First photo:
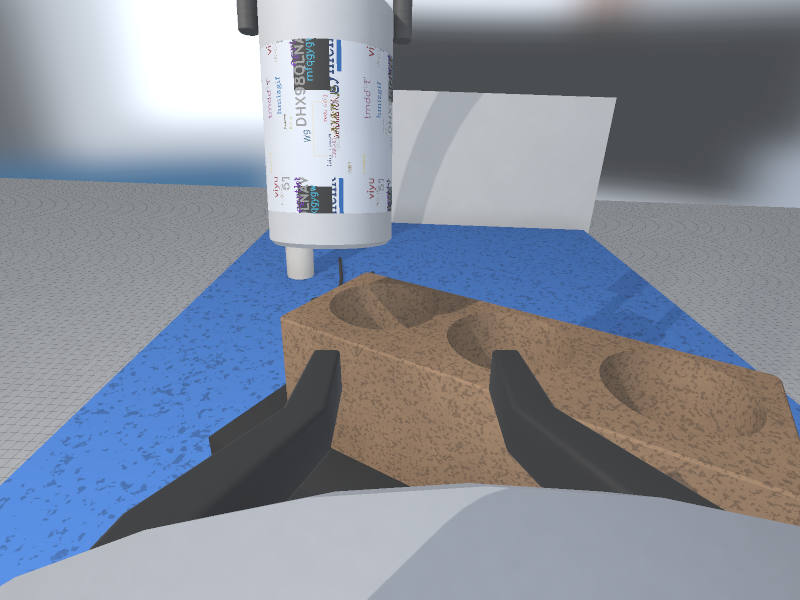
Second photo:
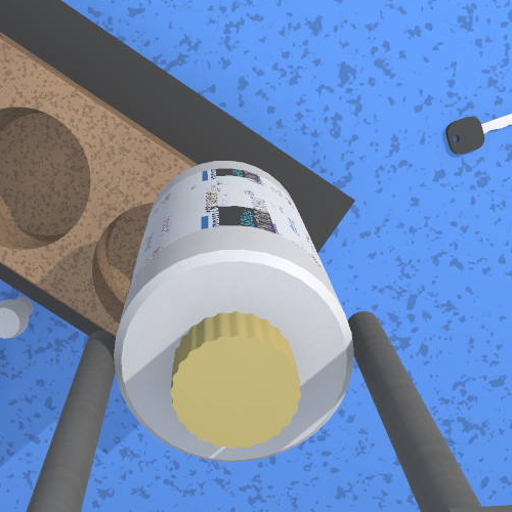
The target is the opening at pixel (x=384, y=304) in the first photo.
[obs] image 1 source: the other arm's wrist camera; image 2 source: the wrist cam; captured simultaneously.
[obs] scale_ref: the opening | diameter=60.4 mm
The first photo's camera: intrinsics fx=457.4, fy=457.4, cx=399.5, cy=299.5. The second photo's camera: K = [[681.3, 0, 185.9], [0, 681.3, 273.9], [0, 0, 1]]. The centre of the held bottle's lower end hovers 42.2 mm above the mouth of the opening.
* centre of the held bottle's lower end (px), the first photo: (331, 241)
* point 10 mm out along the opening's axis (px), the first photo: (384, 287)
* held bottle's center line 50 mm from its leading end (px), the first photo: (329, 129)
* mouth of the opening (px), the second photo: (161, 271)
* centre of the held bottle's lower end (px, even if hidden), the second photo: (223, 235)
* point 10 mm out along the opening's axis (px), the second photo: (159, 275)
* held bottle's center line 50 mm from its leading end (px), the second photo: (227, 287)
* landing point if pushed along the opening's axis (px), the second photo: (221, 222)
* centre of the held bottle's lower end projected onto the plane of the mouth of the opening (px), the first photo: (334, 321)
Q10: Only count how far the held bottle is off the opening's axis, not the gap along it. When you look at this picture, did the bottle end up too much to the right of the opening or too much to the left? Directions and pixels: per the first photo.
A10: left
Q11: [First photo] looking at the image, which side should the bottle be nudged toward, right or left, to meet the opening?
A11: right
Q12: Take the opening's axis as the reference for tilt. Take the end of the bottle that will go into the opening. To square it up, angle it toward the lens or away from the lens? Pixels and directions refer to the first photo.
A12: Away from the lens
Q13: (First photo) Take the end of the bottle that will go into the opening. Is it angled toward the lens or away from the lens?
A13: Toward the lens
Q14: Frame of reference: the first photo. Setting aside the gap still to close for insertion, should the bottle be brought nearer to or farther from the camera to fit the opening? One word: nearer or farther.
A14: farther
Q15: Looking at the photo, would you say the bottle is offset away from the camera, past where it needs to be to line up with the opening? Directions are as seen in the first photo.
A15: No
